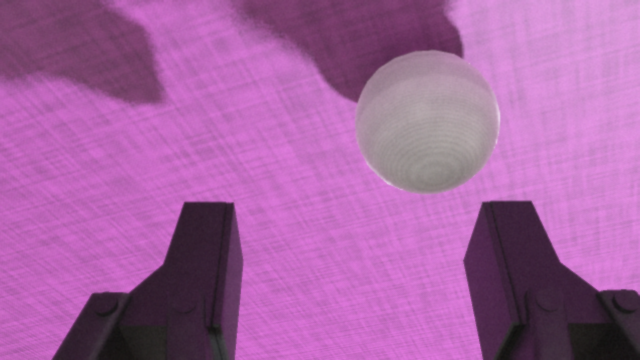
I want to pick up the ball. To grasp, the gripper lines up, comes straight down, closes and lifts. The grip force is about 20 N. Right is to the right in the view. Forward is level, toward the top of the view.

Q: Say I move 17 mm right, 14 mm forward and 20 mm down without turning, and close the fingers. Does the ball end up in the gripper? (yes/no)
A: yes

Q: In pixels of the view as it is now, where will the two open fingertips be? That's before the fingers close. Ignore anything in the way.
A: (310, 131) and (538, 131)

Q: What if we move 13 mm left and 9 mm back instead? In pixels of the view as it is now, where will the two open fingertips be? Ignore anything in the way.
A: (189, 255) and (411, 254)

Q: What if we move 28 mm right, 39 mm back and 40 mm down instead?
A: (345, 206) and (511, 205)

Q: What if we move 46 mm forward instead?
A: (213, 78) and (520, 78)

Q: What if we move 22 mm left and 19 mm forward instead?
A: (127, 178) and (386, 178)

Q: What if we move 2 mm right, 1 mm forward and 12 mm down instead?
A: (250, 191) and (471, 190)
